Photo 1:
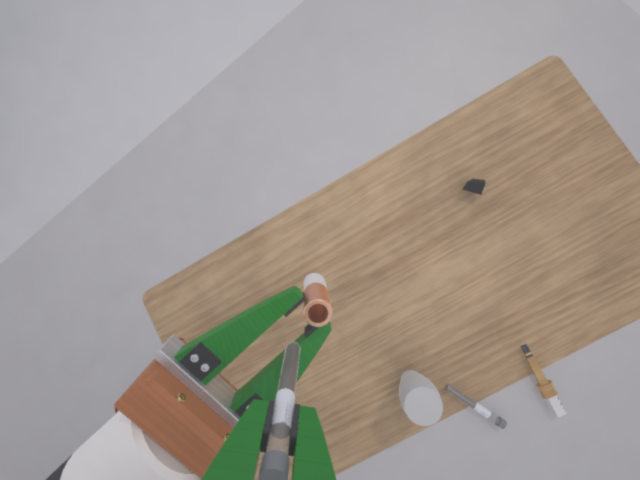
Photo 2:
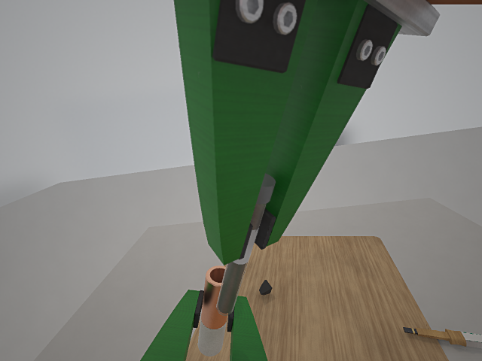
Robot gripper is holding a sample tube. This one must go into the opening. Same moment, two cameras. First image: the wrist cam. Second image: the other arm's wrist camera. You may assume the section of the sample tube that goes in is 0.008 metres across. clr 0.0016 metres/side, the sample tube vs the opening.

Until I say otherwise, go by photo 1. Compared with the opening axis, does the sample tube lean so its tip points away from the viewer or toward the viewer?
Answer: Toward

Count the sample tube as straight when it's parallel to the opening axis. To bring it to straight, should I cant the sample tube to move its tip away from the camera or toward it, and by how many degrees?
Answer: Tip away from the camera, 8°

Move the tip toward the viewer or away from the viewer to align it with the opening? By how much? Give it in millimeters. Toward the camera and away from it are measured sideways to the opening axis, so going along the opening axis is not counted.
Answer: 17.8 mm toward

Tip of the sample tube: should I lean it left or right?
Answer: Left.

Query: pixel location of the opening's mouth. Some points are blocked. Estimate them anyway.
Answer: [318, 313]

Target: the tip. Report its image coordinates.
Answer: [293, 347]

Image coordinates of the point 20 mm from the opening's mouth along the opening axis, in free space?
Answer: [320, 330]

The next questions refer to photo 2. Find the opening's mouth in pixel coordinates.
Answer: [220, 275]

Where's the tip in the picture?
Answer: [224, 307]

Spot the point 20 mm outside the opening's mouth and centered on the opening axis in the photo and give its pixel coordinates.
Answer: [224, 244]

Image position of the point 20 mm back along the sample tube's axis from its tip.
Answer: [232, 279]

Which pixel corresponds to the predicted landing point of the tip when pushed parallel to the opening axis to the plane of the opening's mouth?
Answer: [224, 311]

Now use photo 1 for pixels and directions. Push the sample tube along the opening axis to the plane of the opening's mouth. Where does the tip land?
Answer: [293, 345]
